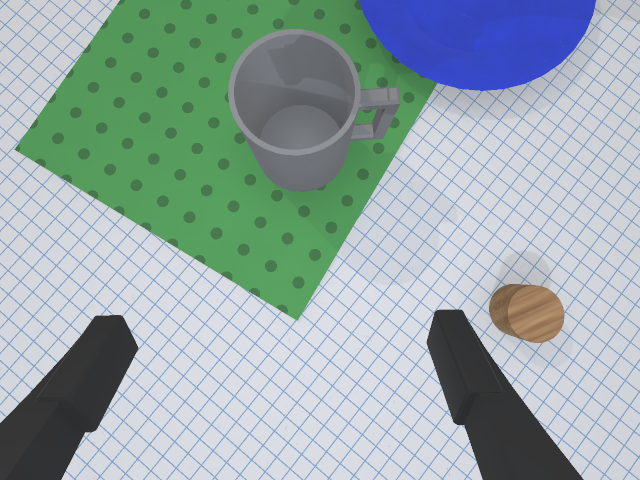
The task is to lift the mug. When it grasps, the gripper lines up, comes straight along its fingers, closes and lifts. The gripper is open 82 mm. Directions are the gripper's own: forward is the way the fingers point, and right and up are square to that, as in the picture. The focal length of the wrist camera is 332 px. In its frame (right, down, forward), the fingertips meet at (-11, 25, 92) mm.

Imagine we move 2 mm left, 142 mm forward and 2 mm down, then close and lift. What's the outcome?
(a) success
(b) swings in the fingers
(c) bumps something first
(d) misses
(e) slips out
e
